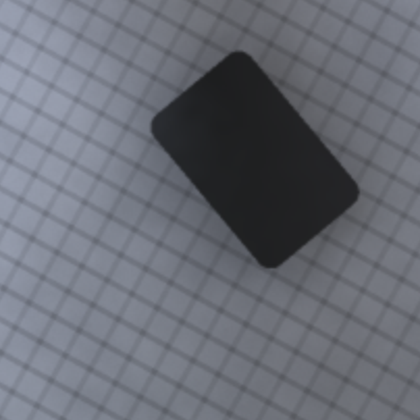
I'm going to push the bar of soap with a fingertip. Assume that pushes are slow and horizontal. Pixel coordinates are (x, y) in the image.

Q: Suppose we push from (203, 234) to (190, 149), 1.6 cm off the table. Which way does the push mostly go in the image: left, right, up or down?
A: up

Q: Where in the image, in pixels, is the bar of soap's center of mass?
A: (256, 161)

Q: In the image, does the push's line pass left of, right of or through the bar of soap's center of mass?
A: Left of it

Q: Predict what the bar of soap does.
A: It slides, and turns clockwise by about 15° (seen from above).
